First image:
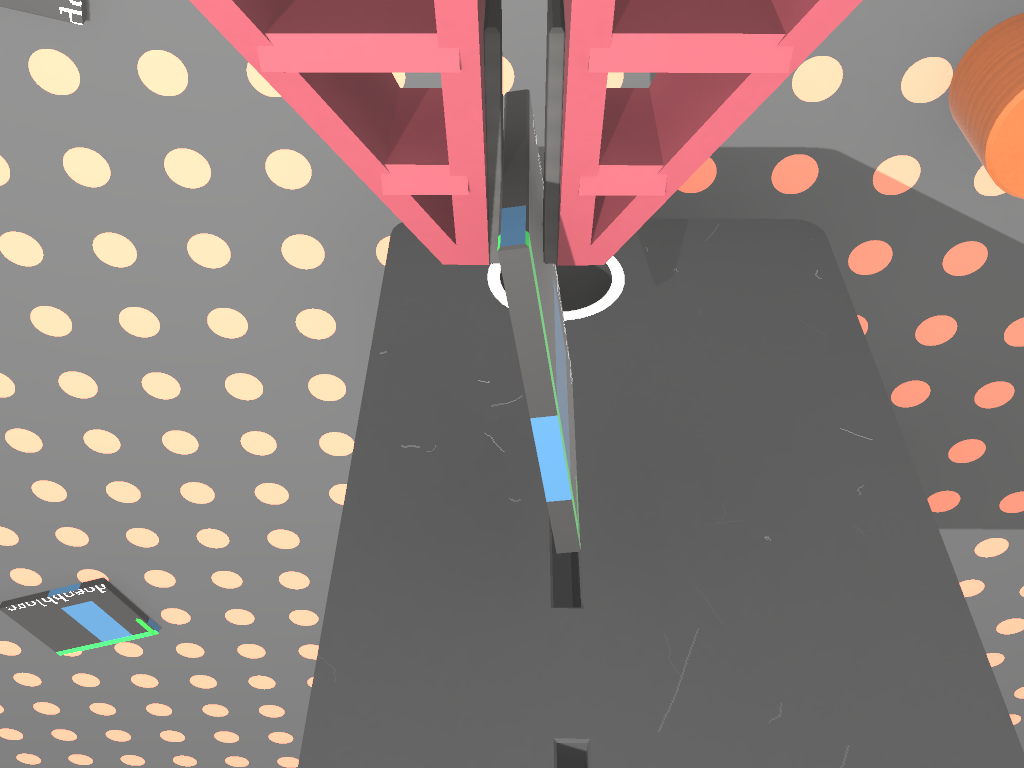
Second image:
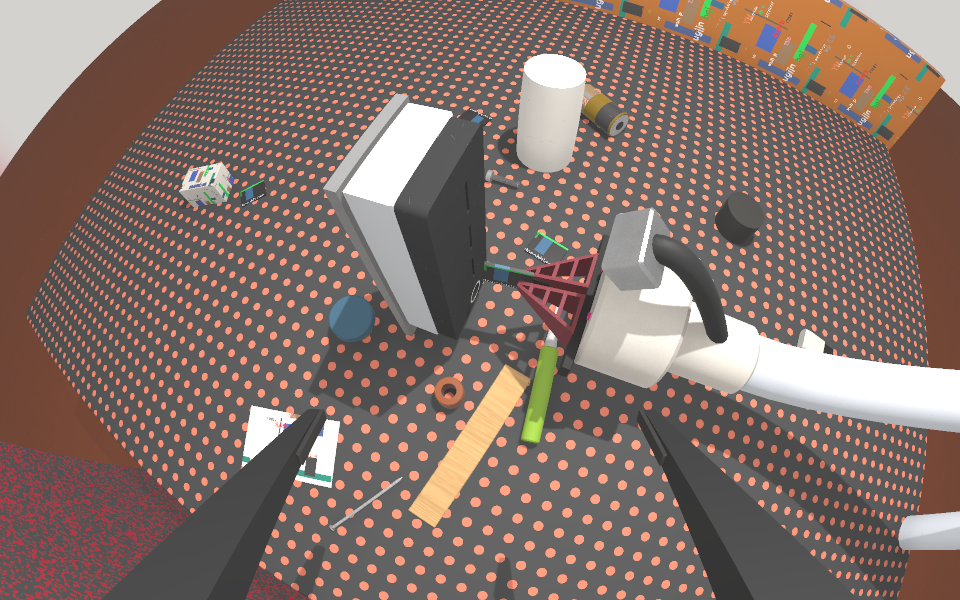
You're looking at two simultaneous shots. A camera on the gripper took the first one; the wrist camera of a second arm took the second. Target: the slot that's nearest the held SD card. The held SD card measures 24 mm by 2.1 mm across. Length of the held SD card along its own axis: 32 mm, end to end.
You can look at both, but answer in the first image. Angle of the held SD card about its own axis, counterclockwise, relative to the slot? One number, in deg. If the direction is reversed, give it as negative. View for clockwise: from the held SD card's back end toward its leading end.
0.0
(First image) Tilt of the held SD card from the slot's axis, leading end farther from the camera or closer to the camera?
closer
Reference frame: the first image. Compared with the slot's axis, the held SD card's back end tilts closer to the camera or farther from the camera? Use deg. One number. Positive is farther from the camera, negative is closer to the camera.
2.0
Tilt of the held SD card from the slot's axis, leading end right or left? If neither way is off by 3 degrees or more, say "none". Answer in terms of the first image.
right
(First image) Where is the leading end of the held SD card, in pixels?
(565, 455)
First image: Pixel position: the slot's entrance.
(563, 502)
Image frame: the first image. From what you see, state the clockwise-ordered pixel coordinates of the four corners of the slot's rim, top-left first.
(549, 416), (572, 416), (581, 606), (553, 605)
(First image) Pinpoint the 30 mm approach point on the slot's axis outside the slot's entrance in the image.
(576, 264)
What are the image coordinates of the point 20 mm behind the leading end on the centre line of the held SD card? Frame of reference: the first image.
(536, 287)
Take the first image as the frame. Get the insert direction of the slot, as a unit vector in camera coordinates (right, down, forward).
[0.00, 0.72, 0.69]
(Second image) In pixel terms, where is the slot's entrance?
(473, 267)
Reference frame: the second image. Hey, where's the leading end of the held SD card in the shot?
(483, 271)
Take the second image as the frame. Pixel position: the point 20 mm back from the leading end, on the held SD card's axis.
(513, 278)
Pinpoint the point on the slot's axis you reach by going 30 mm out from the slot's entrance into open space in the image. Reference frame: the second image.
(516, 283)
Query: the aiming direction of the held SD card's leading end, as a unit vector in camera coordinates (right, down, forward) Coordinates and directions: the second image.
[-0.97, -0.22, 0.07]
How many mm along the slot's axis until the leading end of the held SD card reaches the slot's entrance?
7 mm
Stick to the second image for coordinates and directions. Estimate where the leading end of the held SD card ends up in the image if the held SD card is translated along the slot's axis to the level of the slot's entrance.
(473, 267)
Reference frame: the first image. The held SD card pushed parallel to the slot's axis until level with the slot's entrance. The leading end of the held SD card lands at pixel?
(562, 503)
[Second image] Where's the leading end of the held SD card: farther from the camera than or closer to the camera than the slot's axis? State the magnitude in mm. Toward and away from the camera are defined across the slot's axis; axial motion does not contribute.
0 mm
